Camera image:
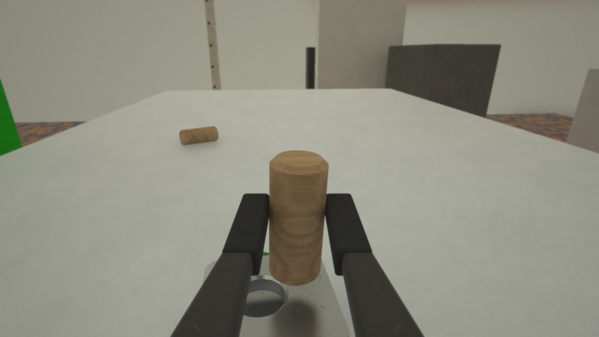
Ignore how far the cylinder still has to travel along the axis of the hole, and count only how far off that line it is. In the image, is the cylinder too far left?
No
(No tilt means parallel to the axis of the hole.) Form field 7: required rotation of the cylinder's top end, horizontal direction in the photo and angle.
Left, 2.1°
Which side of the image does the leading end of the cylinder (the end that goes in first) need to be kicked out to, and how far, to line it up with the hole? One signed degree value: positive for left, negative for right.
-2.1°
